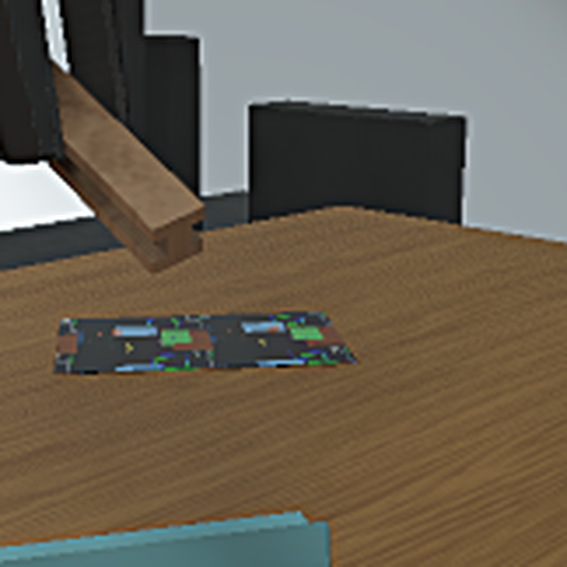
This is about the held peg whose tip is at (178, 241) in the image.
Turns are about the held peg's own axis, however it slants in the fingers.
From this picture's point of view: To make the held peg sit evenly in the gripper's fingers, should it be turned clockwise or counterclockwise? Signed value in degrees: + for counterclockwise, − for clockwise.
-17

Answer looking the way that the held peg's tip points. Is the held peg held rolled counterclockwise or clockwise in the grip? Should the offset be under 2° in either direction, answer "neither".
Clockwise

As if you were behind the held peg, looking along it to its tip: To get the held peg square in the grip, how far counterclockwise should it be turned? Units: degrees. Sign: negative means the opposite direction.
17
